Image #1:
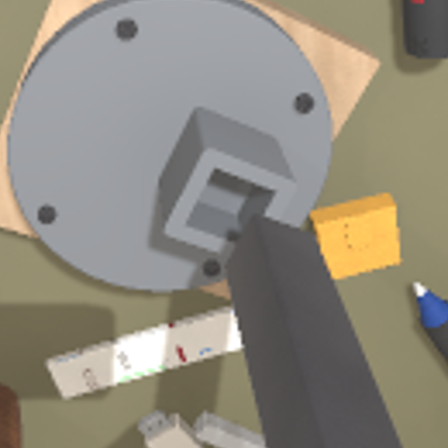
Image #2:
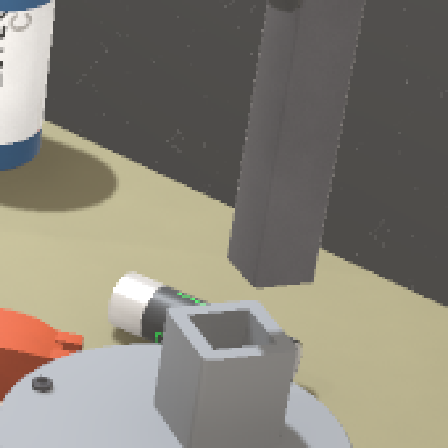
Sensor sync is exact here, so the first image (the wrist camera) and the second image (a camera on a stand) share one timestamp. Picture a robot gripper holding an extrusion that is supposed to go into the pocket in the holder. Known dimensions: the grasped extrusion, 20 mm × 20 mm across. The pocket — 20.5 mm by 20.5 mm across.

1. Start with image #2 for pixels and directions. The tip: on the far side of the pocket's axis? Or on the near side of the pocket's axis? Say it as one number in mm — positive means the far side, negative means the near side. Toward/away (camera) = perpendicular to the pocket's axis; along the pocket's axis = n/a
+4.6

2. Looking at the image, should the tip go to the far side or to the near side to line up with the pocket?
near side

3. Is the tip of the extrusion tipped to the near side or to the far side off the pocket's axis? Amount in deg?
0°

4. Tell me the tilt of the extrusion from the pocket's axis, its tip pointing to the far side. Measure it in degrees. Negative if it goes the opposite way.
0

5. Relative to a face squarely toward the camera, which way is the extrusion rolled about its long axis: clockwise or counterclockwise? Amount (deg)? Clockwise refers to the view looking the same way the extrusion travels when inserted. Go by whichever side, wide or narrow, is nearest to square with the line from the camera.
31° counterclockwise
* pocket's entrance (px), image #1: [230, 208]
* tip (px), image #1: [269, 252]
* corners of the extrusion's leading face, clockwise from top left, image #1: [252, 212], [316, 234], [284, 290], [222, 270]
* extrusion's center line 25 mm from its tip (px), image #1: [286, 304]
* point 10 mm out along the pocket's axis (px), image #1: [234, 225]
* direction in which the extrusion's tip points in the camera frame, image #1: [-0.20, -0.66, 0.73]
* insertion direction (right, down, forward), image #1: [-0.20, -0.66, 0.73]
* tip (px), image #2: [269, 269]
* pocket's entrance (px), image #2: [231, 329]
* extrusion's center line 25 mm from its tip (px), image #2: [282, 193]
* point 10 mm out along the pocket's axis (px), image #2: [236, 299]
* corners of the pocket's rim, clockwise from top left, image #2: [186, 314], [248, 309], [277, 343], [213, 350]
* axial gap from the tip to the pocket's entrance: 19.5 mm
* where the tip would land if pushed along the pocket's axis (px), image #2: [260, 326]
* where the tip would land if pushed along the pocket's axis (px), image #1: [258, 218]
